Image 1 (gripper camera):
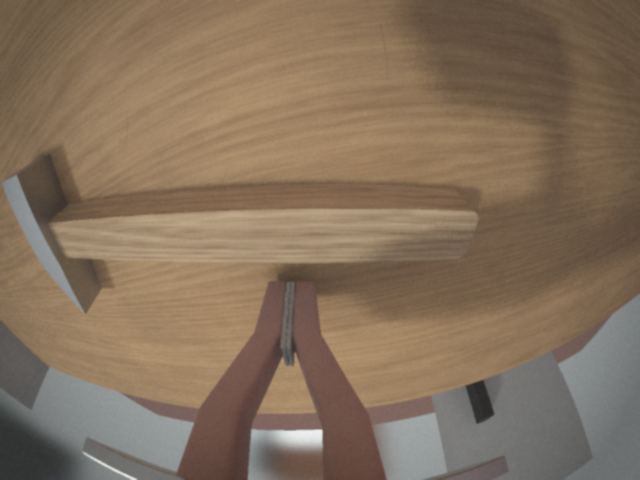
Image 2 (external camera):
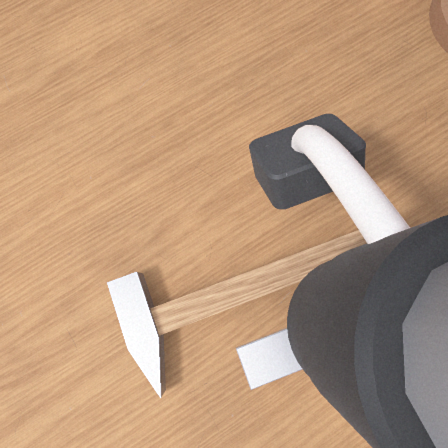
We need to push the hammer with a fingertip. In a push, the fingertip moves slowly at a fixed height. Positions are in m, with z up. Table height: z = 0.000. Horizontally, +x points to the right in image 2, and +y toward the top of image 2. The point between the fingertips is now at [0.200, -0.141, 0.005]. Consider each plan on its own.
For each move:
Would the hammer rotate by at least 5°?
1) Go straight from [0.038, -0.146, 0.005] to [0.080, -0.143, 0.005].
No
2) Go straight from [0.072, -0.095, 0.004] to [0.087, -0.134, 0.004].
No
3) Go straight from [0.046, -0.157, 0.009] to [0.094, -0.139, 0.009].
No
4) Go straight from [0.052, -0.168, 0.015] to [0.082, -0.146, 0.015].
No
